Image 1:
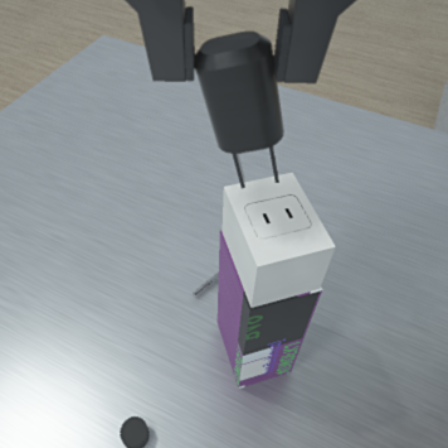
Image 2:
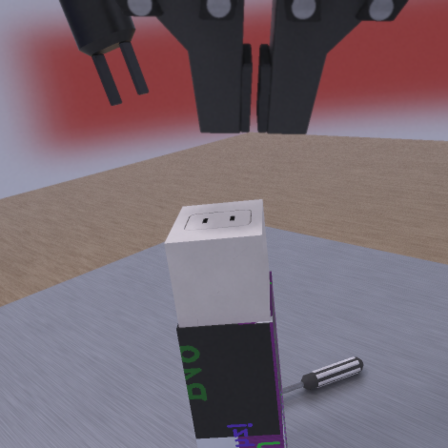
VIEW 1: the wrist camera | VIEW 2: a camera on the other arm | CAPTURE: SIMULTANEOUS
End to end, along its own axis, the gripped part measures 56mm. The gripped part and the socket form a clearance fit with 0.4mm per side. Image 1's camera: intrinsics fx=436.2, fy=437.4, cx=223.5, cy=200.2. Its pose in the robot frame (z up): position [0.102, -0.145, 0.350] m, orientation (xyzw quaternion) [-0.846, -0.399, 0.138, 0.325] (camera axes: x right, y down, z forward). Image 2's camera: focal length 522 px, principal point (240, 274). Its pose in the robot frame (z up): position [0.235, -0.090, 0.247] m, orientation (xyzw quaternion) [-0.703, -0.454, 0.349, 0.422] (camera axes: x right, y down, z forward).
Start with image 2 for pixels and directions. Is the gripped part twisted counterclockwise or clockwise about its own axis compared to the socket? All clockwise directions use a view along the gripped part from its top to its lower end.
Clockwise
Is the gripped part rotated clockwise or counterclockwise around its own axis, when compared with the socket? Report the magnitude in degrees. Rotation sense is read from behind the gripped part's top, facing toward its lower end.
16 degrees clockwise
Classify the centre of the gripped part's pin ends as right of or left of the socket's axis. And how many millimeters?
28.6 mm left
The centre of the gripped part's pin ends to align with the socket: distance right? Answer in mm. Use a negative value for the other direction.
28.6
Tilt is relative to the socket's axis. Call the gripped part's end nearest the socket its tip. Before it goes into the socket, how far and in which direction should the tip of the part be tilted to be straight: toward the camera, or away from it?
7° away from the camera
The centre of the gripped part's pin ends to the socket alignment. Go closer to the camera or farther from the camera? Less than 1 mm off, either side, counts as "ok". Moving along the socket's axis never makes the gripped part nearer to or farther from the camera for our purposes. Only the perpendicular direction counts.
Farther
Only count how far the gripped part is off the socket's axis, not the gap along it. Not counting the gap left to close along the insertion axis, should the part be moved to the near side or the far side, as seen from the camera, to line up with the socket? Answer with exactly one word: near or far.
far
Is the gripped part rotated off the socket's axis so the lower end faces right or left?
Right
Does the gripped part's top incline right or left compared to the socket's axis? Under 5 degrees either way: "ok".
Left
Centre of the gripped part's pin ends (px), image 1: (259, 180)
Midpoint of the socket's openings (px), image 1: (277, 215)
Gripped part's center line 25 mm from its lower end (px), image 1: (248, 128)
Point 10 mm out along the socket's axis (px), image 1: (280, 203)
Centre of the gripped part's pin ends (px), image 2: (130, 99)
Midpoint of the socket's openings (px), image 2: (218, 219)
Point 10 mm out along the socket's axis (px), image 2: (216, 198)
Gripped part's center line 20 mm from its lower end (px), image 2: (109, 45)
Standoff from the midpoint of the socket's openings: 58.1 mm
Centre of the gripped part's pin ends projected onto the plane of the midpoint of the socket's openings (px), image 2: (156, 242)
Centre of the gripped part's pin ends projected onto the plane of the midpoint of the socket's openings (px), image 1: (249, 265)
